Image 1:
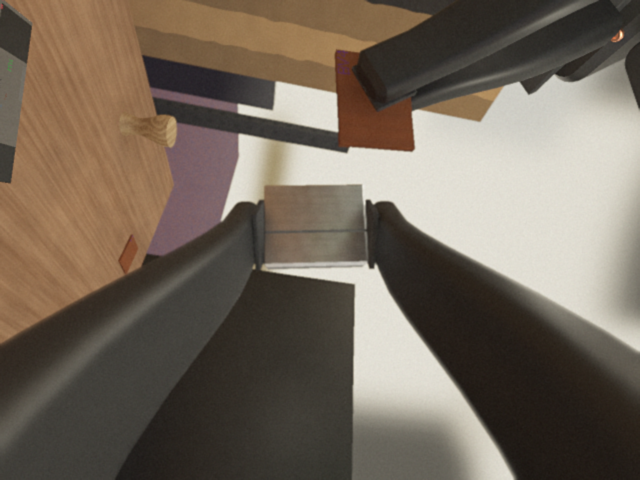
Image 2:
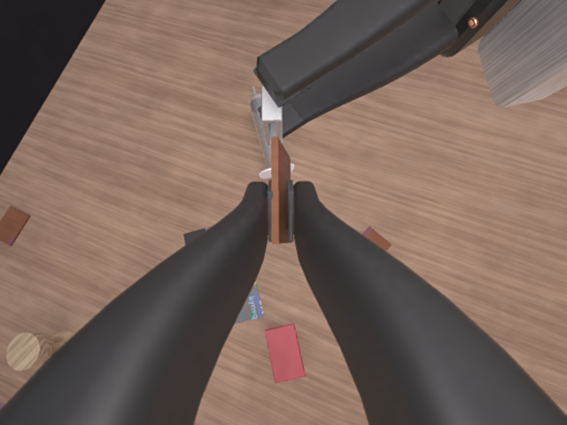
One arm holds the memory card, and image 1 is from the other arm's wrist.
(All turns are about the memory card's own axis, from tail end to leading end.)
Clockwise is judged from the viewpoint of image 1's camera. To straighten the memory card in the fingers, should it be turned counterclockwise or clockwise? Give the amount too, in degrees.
counterclockwise, 10°

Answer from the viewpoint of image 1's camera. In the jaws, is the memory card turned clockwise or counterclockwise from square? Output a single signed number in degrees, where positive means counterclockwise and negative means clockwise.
-10

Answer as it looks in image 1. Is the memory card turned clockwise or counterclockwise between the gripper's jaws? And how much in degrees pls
clockwise, 10°
